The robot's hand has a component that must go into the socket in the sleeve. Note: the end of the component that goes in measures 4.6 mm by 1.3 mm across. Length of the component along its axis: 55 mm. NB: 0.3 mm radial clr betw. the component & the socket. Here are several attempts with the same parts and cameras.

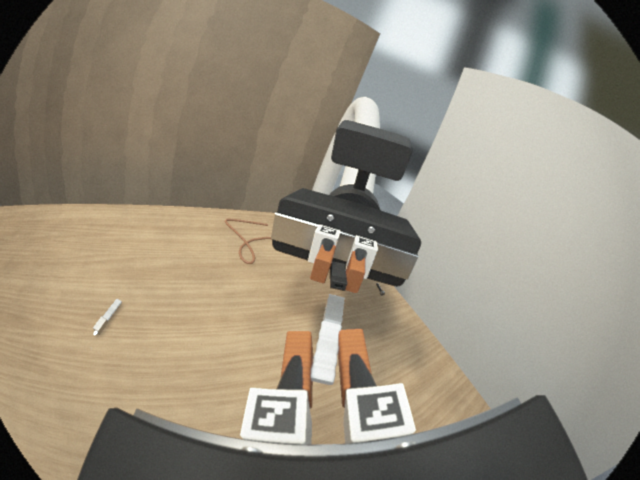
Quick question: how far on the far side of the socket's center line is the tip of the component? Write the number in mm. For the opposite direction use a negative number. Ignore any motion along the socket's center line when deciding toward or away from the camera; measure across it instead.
-1

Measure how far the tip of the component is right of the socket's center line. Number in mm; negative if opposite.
-2

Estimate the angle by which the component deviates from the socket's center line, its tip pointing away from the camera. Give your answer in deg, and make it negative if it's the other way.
2

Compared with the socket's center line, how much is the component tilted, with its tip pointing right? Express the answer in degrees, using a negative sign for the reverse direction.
7

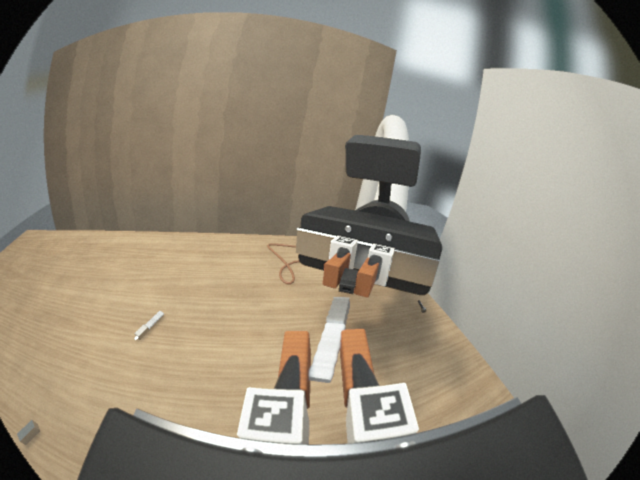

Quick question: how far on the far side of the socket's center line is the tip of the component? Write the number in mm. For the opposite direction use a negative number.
-1

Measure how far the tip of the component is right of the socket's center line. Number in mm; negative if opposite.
0

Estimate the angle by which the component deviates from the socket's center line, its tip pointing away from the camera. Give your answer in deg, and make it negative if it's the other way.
-3
